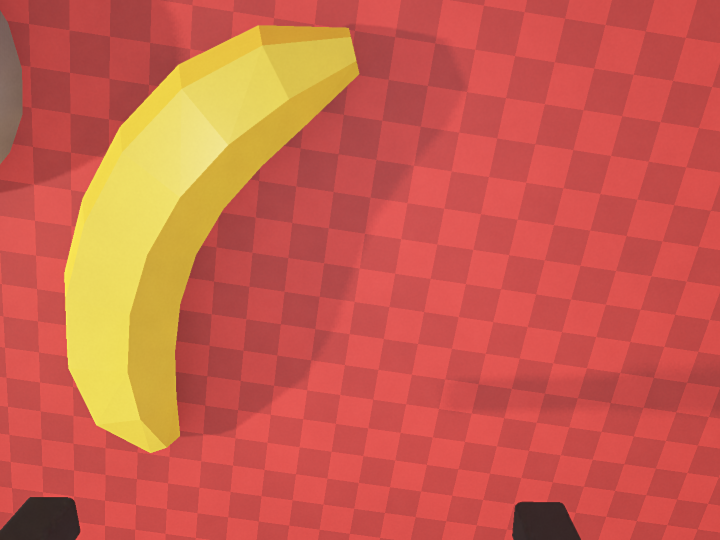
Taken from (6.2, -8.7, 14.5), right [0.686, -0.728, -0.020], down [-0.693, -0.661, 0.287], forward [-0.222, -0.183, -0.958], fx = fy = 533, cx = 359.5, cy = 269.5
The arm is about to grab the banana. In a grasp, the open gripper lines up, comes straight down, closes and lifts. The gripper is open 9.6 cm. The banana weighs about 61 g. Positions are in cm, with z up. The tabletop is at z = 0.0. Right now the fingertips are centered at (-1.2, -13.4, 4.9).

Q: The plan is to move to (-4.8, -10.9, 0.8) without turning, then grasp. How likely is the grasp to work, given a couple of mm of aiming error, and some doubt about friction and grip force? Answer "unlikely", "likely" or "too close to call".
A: too close to call

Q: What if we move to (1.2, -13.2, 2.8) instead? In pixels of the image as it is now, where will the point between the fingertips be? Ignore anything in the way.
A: (363, 393)

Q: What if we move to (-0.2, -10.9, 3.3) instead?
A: (252, 382)

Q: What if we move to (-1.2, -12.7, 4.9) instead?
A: (272, 500)
